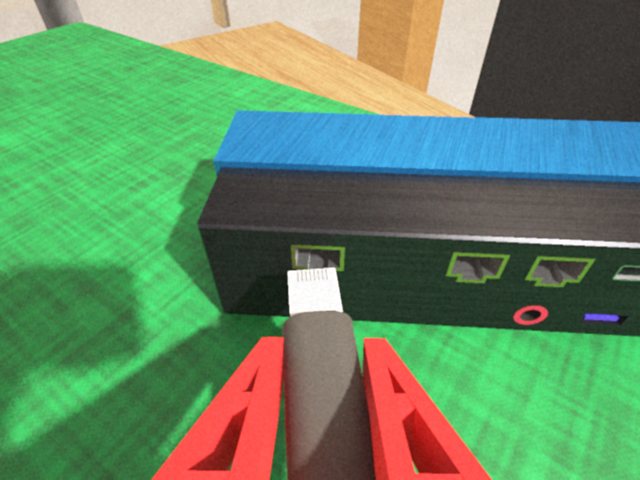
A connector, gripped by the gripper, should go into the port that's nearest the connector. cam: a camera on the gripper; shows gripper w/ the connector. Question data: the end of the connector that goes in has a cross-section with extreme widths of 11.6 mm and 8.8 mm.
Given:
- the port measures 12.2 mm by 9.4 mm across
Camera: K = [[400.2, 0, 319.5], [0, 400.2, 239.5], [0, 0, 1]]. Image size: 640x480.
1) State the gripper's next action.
Swing the connector's tail end 9° left and 2° farther from the camera, pivoting on its tip. Shift the connector 1.1 mm right and 2.8 mm farther from the camera. Then push it straight in.
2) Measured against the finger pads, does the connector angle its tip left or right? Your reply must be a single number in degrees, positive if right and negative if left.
-6
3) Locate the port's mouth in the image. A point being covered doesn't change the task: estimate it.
(317, 258)
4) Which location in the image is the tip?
(311, 277)
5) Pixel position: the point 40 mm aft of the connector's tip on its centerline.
(329, 444)
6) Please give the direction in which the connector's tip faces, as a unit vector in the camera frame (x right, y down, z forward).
[-0.10, -0.68, 0.73]
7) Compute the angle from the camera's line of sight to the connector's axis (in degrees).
48°
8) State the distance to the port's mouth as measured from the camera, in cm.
11.0 cm
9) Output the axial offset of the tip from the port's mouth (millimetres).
9.6 mm
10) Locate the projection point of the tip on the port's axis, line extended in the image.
(315, 285)
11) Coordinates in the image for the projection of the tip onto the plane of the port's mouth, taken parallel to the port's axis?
(314, 250)
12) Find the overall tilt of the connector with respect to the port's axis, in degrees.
10°
